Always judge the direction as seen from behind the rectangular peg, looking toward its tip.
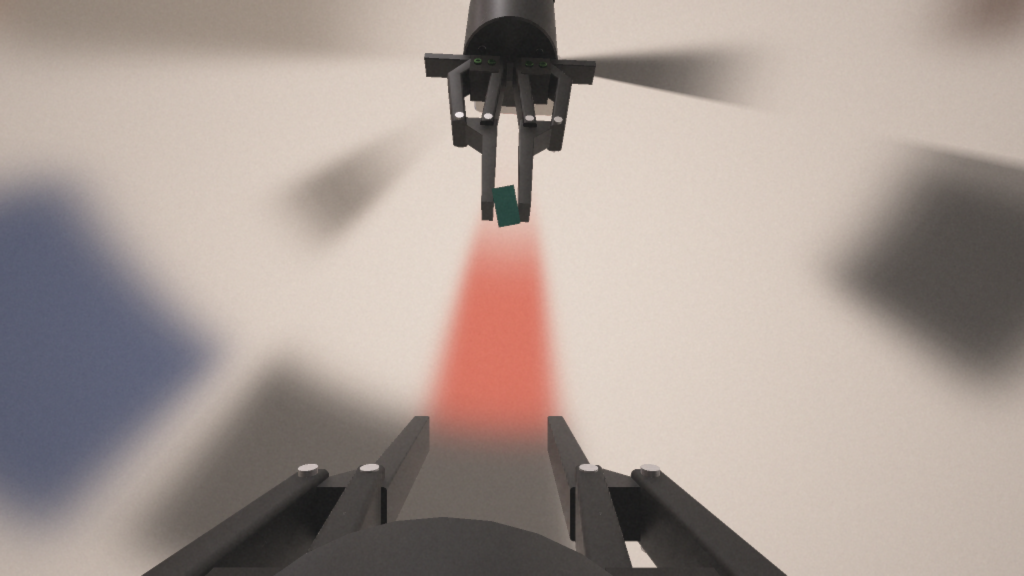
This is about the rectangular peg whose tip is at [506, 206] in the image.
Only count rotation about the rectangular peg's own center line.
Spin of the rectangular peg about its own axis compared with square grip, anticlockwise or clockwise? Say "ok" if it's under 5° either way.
clockwise
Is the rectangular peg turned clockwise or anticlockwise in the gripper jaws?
clockwise
